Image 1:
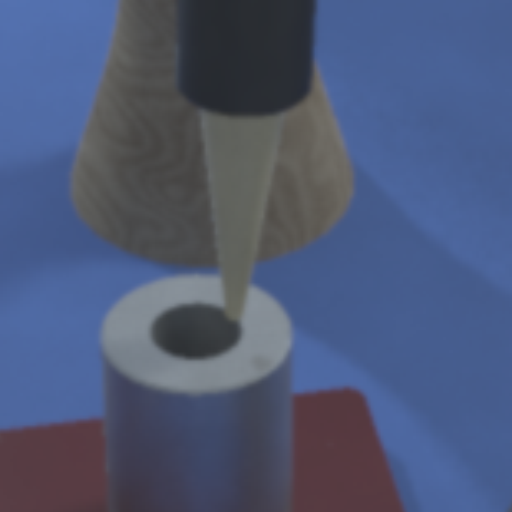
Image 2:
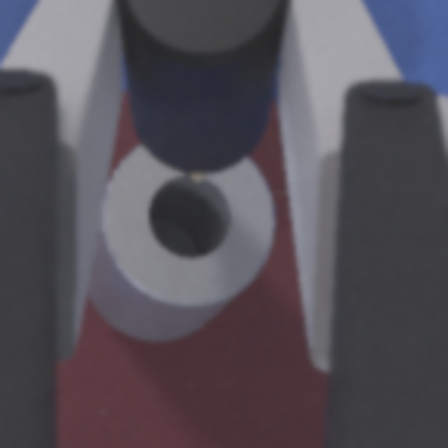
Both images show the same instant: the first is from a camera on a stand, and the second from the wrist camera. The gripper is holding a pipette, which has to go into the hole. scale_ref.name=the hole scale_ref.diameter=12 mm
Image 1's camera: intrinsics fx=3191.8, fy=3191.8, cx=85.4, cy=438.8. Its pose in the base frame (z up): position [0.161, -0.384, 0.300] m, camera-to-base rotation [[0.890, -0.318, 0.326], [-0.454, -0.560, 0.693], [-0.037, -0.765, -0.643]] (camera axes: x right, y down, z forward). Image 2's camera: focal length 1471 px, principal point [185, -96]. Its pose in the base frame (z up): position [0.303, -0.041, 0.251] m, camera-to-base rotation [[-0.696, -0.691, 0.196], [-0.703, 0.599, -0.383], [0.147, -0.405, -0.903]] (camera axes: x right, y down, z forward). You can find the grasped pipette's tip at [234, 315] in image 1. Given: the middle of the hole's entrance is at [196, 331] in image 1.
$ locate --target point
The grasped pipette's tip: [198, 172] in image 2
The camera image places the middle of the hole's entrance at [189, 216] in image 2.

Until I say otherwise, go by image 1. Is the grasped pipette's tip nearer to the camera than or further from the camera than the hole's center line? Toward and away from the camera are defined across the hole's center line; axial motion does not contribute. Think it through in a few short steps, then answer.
Image 1: leading end at [234, 315], hole at [196, 331]
Image 2: leading end at [198, 172], hole at [189, 216]
Let g be the gap along the axis, d the offset away from image 1's camera, and s the offset to the right in image 1
s ≈ 4.9 mm
In image 1 it looks 1.9 mm out along the axis: 0.79 g + 0.62 d = 1.9
In image 2 it looks 5.6 mm out along the axis: 0.26 g - 0.75 d + 0.6 s = 5.6
Solving: g = 4.1 mm, d = -2.1 mm
Answer: nearer
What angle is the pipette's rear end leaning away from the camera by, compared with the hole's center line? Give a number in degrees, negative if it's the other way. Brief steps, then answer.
If it were straight, the pipette would be seen about 52° from end-on
It's seen about 60° from end-on
Its rear end leans 60 - 52 = 8° further from the camera, so its leading end points nearer to the camera
Answer: 8
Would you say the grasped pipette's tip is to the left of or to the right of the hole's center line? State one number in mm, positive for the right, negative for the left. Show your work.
Leading end at [234, 315], hole at [196, 331]
Gap along the axis ≈ 4.0 mm
Pushed straight in, it lands at [234, 340]
Its miss has a component of 38.1 px to the right
Scale that way ≈ 7.72 px/mm
Offset = 38.1 / 7.72 = 4.9 mm
Answer: 4.9
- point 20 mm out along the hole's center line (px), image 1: [193, 206]
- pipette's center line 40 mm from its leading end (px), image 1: [245, 30]
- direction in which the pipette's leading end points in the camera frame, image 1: [-0.01, 0.85, 0.53]
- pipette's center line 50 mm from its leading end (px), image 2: [201, 62]
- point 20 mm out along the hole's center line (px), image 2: [212, 183]
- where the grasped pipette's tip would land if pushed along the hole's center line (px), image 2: [193, 179]
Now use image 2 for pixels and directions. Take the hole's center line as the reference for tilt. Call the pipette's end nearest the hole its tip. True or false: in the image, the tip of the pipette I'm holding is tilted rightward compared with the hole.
True
